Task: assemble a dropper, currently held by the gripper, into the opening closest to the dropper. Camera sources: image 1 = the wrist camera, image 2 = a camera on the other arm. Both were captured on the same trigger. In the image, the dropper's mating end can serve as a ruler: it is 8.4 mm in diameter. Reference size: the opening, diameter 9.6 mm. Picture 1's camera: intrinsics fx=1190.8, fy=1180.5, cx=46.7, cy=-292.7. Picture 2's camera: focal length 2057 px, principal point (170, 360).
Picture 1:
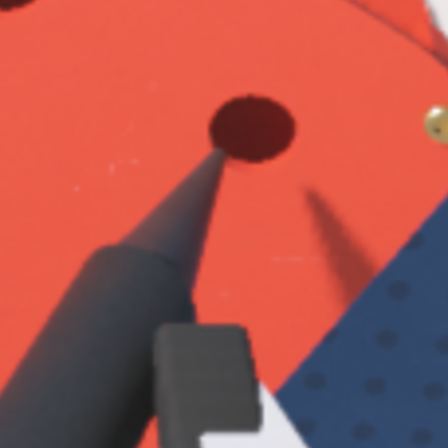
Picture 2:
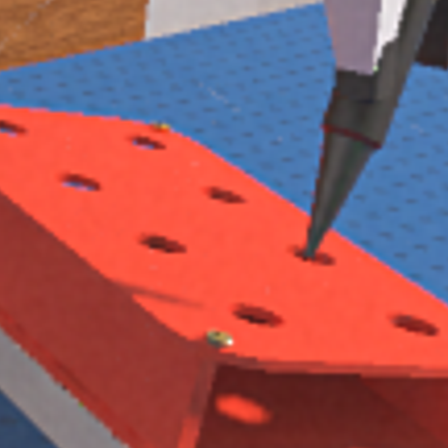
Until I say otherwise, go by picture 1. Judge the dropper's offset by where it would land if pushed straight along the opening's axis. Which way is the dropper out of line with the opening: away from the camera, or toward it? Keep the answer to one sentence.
It is out of line toward the camera.

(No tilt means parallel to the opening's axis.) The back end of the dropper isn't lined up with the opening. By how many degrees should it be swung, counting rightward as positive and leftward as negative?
+20.6°

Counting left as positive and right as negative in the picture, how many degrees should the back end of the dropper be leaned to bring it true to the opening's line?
-20.6°

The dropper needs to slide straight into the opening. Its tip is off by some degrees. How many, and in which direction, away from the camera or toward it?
1.6 degrees, toward the camera.

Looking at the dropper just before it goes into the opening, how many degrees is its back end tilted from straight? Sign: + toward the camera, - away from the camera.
-1.6°

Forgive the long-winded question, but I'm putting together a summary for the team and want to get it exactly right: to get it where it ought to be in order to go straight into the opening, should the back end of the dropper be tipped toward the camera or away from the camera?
Toward

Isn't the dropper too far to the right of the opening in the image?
No
